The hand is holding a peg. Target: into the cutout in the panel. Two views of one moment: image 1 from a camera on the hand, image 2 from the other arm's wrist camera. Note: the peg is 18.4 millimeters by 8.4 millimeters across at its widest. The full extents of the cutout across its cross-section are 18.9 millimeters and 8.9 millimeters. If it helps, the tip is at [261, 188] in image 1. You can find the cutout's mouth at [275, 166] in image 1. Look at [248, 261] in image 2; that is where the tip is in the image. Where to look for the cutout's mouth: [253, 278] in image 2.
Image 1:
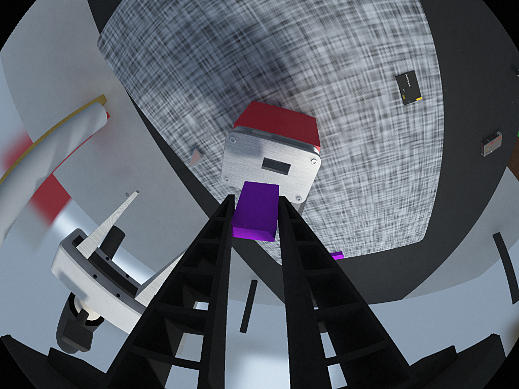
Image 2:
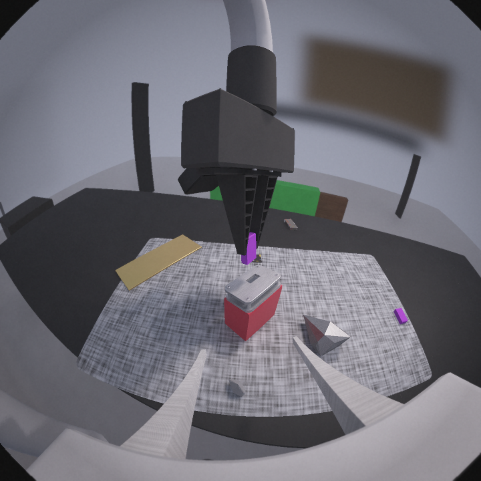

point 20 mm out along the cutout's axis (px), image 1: [273, 181]
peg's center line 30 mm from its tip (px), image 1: [254, 228]
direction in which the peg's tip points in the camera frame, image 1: [0.12, -0.59, 0.80]
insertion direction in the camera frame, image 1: [0.15, -0.57, 0.81]
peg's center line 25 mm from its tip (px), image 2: [248, 242]
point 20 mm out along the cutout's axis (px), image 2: [252, 265]
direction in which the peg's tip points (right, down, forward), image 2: [0.03, 0.90, 0.44]
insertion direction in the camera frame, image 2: [0.07, 0.89, 0.46]
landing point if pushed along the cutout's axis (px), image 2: [250, 280]
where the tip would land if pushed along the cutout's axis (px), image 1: [267, 164]

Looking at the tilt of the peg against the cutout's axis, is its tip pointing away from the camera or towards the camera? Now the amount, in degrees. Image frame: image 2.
towards, 1°

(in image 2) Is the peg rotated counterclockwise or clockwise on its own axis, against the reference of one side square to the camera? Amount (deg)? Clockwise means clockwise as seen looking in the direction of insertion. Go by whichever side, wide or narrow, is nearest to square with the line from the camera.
clockwise, 34°

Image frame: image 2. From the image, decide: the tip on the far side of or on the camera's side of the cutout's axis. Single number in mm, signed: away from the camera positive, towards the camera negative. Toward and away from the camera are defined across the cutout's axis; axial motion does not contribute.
-4

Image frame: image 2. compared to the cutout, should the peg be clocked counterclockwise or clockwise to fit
clockwise

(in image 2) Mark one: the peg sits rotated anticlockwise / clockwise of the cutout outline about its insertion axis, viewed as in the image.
anticlockwise

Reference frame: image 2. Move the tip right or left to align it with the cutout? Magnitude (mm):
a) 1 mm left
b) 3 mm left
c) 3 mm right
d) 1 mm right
c

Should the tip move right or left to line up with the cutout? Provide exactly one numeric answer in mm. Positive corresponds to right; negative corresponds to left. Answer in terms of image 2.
3
